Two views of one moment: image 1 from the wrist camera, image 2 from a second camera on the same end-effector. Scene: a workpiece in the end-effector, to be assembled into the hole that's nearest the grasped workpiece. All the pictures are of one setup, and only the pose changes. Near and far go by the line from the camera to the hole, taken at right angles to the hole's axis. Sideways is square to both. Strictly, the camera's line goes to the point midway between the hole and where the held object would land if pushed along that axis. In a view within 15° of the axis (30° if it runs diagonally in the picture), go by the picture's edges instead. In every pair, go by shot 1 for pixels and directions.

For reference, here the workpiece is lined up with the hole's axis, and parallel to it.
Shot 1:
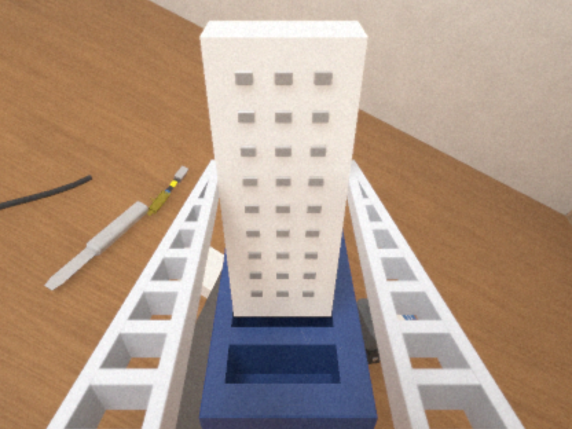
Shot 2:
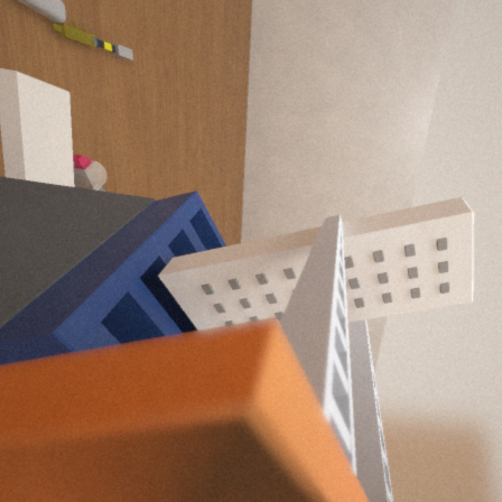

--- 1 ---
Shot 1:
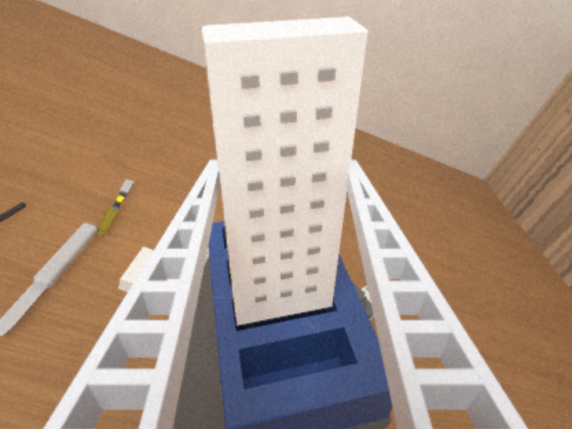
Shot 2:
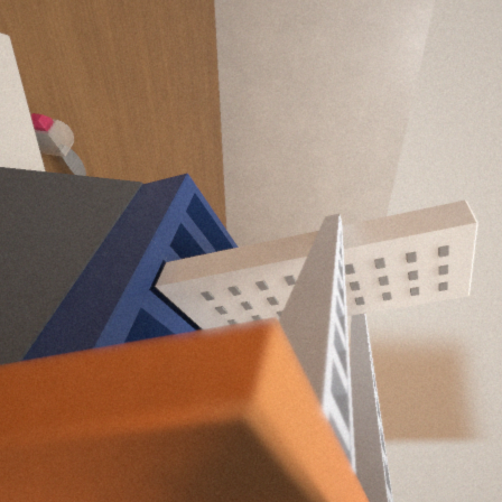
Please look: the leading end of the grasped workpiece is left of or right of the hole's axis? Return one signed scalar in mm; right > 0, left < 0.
-0.7

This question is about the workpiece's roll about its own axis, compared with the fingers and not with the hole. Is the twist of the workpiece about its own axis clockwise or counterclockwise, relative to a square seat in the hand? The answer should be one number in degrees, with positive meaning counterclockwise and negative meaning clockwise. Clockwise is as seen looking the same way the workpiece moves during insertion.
+12.6

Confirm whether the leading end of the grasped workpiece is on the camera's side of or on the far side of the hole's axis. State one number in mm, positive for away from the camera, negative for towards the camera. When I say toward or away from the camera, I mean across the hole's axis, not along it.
+0.3

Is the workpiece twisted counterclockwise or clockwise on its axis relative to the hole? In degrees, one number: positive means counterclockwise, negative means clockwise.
0.0

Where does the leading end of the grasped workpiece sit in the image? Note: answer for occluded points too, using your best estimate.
[282, 304]

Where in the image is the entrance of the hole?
[283, 305]

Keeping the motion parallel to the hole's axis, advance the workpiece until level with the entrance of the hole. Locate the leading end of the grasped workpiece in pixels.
[282, 304]

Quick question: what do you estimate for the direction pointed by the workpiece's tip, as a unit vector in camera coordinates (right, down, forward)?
[0.00, 0.81, 0.59]

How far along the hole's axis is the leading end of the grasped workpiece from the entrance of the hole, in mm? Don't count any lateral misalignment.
0.5 mm

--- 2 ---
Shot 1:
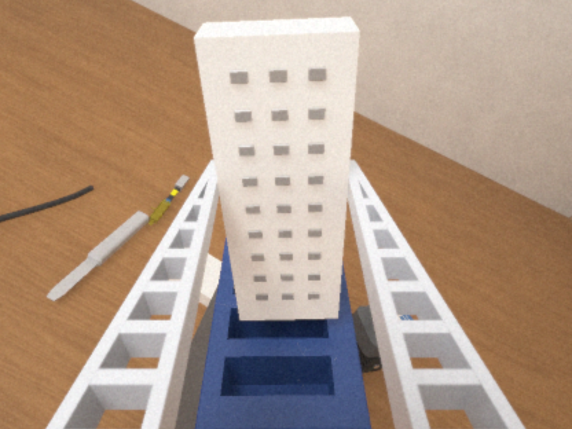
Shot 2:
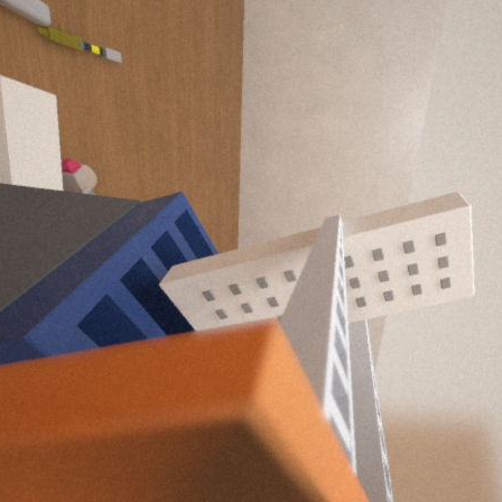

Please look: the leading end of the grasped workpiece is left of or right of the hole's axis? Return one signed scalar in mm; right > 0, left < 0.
+5.1

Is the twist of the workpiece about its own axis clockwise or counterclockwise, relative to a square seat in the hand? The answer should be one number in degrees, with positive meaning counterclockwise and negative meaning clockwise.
0.0

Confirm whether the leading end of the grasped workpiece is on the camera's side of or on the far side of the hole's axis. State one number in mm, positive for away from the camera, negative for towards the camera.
-0.2

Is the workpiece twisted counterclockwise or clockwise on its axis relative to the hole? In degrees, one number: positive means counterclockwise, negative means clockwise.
0.0

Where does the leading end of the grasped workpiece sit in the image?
[288, 307]

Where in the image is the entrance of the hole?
[278, 322]

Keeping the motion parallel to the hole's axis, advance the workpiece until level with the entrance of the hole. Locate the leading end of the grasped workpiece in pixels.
[288, 322]

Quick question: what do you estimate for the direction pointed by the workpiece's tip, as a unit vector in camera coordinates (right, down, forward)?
[0.04, 0.83, 0.56]

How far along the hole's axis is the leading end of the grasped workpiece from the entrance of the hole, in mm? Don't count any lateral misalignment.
11.8 mm

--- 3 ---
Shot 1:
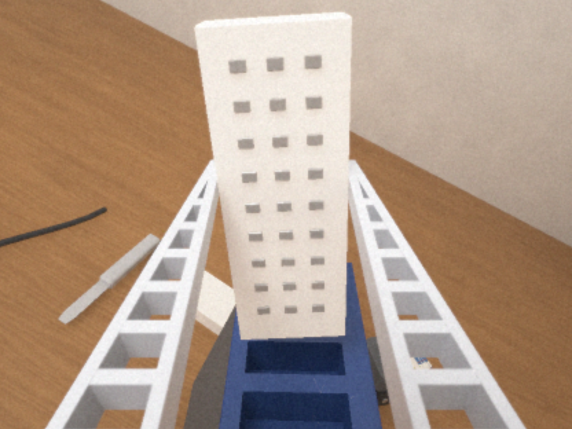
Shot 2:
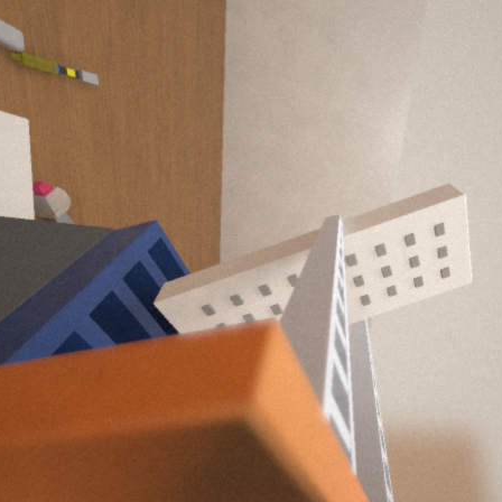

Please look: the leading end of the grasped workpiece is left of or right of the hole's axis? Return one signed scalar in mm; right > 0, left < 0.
-1.6

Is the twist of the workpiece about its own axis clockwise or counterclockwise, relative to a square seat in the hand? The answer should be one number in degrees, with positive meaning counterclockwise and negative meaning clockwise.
-0.2

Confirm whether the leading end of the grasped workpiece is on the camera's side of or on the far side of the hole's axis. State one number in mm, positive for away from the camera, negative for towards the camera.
-3.4

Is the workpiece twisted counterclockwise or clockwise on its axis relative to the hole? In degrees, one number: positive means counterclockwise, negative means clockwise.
+1.3

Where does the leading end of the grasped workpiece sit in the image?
[292, 326]

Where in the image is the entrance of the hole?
[294, 357]

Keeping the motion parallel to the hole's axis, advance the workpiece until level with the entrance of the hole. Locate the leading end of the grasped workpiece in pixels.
[291, 364]

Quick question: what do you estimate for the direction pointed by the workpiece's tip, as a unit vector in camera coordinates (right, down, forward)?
[0.06, 0.90, 0.44]

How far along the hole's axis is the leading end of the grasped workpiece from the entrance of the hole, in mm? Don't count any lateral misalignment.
28.6 mm

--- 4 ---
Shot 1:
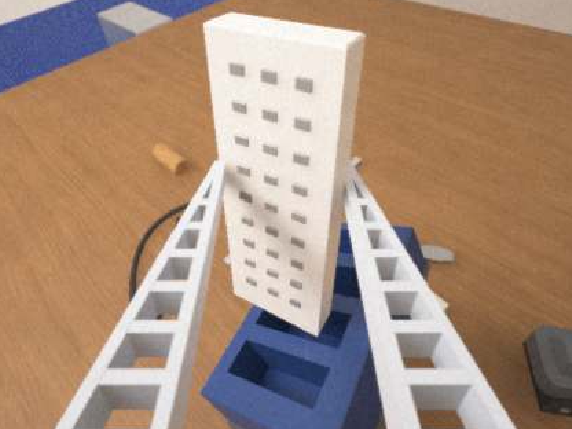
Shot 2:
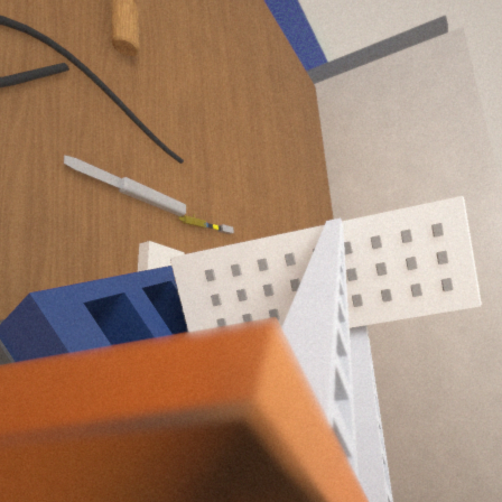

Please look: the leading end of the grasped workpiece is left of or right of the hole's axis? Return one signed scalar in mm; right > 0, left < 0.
-3.6

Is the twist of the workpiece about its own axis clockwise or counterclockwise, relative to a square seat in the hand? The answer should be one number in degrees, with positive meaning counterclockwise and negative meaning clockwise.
-30.0

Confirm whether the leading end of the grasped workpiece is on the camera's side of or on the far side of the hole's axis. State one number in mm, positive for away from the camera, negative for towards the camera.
+5.6

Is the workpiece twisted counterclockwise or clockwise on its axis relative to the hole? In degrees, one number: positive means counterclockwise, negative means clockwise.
+0.4

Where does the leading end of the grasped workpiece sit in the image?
[281, 304]

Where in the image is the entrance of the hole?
[301, 319]

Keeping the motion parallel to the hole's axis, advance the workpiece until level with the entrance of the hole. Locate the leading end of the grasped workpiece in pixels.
[289, 316]

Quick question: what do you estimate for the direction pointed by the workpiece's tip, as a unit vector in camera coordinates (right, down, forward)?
[0.00, 0.81, 0.59]

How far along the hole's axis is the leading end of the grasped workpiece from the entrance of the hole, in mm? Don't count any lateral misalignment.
9.9 mm
